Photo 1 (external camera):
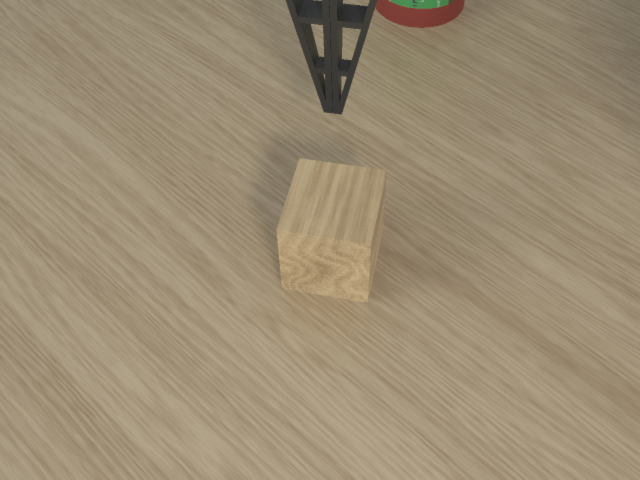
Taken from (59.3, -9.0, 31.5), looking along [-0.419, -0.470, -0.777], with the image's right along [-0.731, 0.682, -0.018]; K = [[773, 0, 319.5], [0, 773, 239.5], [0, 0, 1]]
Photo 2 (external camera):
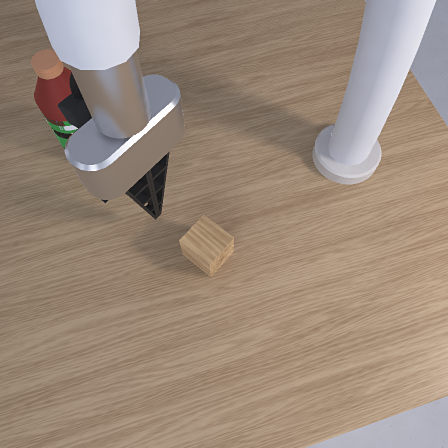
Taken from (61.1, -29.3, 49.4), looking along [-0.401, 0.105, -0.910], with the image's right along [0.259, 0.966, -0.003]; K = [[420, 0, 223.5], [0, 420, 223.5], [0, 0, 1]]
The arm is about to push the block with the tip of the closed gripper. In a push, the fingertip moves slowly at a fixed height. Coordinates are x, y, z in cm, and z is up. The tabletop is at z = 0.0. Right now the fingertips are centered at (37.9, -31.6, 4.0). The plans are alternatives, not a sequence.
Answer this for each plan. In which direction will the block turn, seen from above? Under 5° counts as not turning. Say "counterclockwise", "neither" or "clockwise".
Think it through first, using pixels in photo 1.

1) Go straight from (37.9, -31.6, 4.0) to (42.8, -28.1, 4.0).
Center of mass: (333, 230)
Path: (333, 110) to (308, 193)
Looking along the push, its line passes 1.3 cm right of the center of mass.
Pushing on the right turns it counterclockwise.
Answer: counterclockwise

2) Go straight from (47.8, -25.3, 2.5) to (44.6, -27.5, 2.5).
Center of mass: (333, 230)
Path: (270, 303) to (289, 239)
Looking along the push, its line passes 1.9 cm left of the center of mass.
Pushing on the left turns it clockwise.
Answer: clockwise

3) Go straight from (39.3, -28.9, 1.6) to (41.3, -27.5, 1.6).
Center of mass: (333, 230)
Path: (349, 181) to (340, 215)
Looking along the push, its line passes 0.1 cm left of the center of mass.
That leaves almost no lever to turn it.
Answer: neither

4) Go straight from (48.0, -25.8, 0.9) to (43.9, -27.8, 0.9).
Center of mass: (333, 230)
Path: (261, 320) to (299, 248)
Looking along the push, its line passes 1.6 cm left of the center of mass.
Pushing on the left turns it clockwise.
Answer: clockwise
